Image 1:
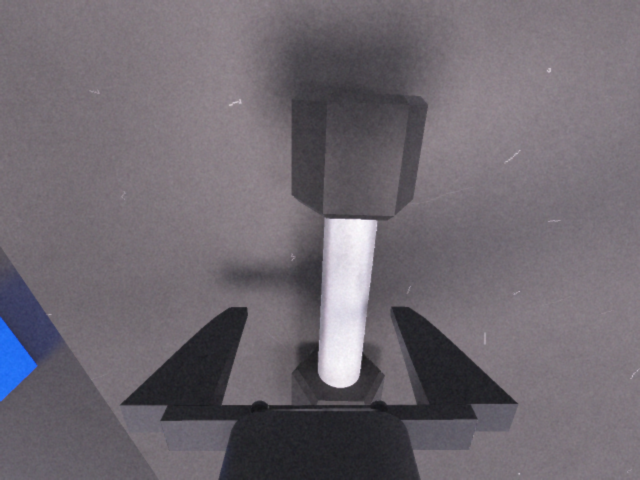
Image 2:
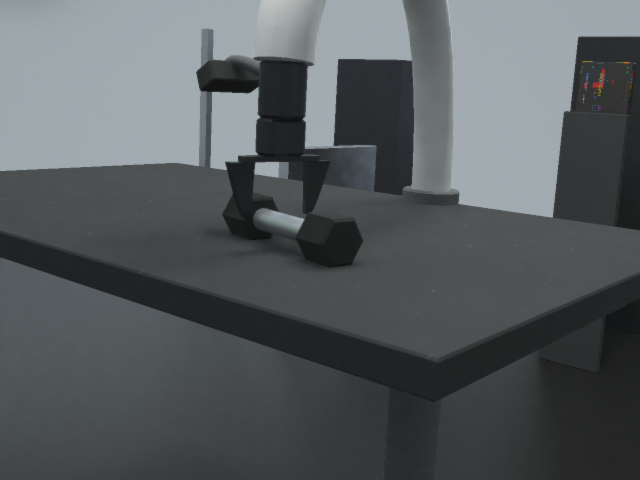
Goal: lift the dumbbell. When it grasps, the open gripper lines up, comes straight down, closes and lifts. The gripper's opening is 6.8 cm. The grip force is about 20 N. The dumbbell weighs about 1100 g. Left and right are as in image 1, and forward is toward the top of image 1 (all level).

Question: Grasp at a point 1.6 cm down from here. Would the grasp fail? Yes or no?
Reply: No
